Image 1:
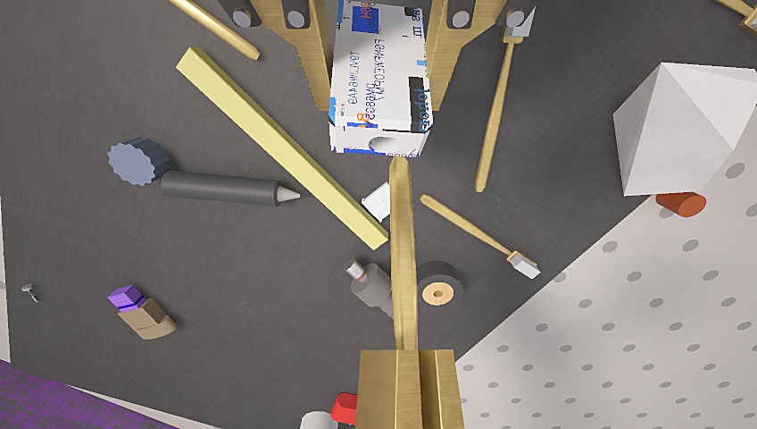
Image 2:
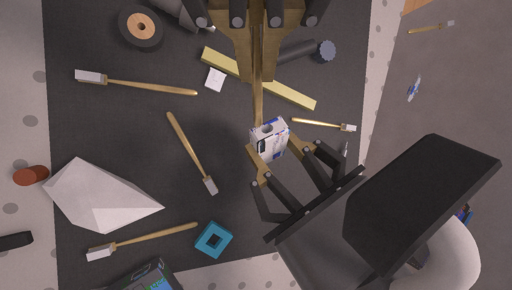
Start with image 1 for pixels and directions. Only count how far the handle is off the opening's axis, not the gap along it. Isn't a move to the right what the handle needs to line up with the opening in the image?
No
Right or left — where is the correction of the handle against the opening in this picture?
Left
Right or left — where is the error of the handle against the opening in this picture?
Right
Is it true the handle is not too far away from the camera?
No
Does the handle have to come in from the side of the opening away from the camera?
Yes
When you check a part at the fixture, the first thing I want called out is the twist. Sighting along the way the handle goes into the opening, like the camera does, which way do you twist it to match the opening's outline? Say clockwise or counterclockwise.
counterclockwise
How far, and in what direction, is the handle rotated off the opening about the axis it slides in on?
8 degrees clockwise
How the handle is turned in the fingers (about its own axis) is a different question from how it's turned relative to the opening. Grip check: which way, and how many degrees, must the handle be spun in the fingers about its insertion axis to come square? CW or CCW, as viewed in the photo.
CW 20°
